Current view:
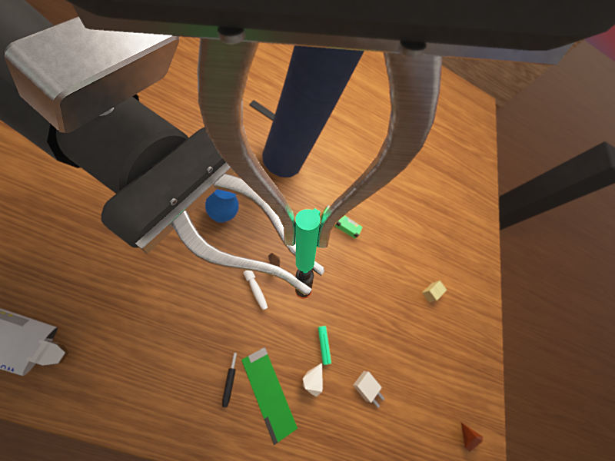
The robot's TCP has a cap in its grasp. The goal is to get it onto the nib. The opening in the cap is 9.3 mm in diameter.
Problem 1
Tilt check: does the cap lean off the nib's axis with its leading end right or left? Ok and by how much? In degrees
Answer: Right, 0.3 degrees
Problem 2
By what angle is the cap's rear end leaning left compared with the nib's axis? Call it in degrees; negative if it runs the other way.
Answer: +0.3
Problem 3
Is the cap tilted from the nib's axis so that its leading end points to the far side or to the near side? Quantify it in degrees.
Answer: Near side, 0.6 degrees
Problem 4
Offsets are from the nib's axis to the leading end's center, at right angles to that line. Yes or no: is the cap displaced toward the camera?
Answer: Yes
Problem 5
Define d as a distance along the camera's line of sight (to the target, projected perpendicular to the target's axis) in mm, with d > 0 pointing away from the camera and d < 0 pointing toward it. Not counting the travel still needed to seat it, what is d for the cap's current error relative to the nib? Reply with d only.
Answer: -3.6
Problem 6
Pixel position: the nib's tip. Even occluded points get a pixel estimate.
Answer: (305, 267)
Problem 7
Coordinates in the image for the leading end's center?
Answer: (304, 263)
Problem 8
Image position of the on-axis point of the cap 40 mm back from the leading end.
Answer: (307, 228)
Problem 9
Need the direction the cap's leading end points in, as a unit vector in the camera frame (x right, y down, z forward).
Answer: [-0.04, 0.51, 0.86]
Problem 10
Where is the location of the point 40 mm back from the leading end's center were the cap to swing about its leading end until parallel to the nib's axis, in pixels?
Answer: (307, 229)
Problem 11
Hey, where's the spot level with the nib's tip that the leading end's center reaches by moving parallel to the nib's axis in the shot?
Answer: (304, 272)
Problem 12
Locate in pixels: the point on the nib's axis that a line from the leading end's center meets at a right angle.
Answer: (306, 257)
